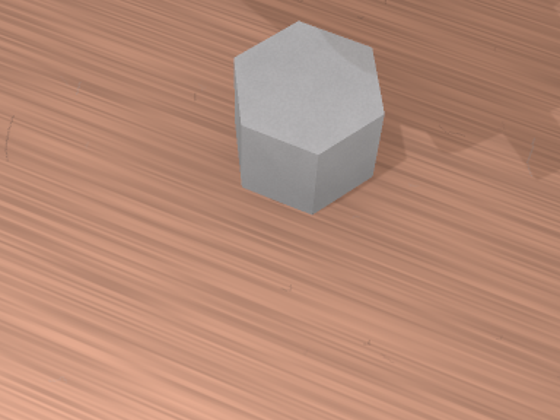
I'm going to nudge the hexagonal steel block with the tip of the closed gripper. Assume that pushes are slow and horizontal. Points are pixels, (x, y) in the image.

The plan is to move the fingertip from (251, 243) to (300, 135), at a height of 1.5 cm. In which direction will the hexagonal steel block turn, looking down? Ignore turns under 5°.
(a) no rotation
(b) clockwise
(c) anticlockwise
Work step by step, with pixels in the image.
In the image, it goes mostly up.
The center of mass is at (305, 119). Projected to the push's height, it's at (305, 124).
The push's line passes through the center of mass.
Pushing up, through the center of mass, slides it with almost no turn.
Answer: a
